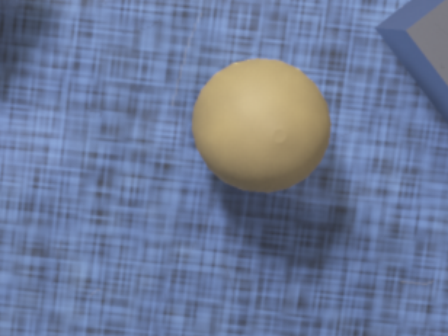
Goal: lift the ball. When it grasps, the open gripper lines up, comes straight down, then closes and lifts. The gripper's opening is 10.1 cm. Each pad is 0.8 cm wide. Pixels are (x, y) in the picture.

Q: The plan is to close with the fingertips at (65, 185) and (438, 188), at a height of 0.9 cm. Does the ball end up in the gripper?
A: No
